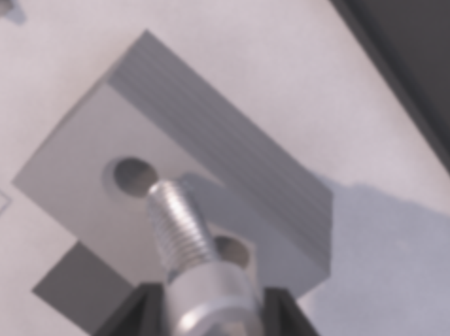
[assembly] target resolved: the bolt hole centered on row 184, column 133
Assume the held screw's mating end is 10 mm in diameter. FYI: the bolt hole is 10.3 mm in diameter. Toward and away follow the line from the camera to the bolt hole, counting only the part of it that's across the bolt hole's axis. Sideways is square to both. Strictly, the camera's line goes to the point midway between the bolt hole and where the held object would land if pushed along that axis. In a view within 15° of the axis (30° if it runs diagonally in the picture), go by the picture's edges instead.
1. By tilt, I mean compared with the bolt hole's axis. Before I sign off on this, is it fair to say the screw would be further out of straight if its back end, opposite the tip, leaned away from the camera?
No

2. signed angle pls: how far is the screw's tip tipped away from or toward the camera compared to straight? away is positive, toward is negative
+13°

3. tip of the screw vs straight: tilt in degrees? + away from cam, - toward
+13°

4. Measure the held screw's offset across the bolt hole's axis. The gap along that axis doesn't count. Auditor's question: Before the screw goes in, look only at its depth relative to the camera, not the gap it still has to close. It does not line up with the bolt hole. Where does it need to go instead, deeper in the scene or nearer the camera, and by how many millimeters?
Deeper in the scene, 5.9 mm

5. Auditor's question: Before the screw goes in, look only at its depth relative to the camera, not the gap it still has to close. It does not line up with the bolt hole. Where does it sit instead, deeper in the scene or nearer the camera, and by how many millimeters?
Nearer the camera, 5.9 mm

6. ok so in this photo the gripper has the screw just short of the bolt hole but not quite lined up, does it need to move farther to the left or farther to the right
farther to the left

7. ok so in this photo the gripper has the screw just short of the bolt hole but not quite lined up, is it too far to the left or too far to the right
too far to the right

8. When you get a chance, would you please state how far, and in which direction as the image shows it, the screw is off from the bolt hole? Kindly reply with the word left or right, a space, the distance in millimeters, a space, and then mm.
right 8.0 mm

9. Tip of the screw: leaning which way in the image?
Left
